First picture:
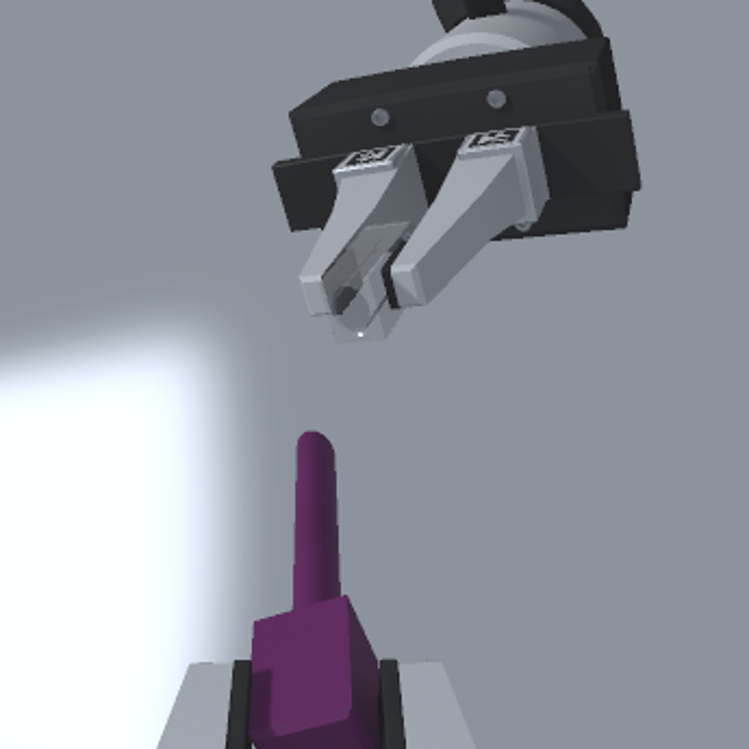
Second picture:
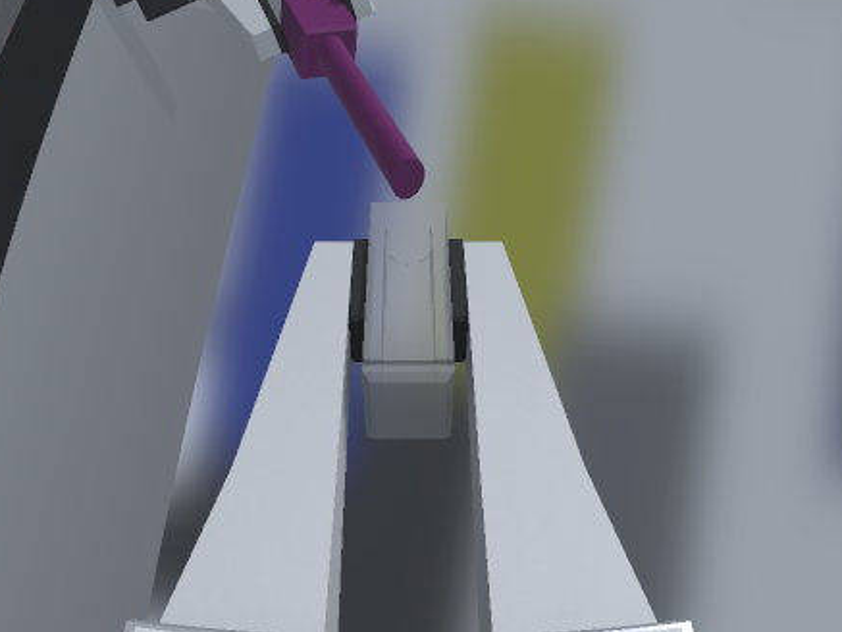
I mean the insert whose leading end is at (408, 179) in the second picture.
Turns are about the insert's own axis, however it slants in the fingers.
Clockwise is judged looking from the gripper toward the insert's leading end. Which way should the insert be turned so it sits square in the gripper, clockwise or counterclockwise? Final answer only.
clockwise
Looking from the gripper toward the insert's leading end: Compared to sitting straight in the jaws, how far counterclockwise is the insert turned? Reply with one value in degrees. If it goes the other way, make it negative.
20
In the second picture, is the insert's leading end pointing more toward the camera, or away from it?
toward
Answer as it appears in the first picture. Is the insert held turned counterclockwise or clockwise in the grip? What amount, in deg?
counterclockwise, 20°
